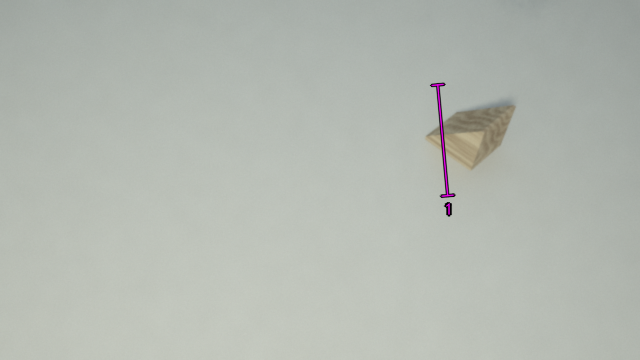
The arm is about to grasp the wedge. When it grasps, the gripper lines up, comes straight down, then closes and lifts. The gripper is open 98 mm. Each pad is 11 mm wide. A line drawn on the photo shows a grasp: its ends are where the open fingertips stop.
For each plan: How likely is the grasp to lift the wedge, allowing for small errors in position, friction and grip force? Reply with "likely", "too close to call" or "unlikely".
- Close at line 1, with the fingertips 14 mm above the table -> unlikely
